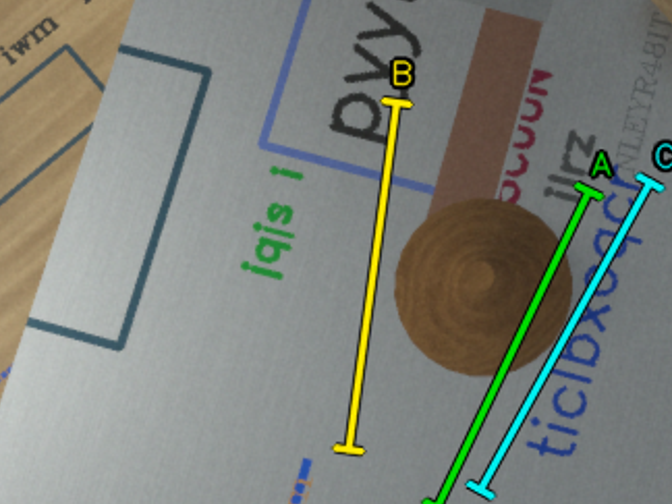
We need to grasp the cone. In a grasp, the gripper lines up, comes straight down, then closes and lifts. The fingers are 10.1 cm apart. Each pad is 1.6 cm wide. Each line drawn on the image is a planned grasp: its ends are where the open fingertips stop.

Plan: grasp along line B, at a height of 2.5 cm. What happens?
The fingers miss it, and close on air.
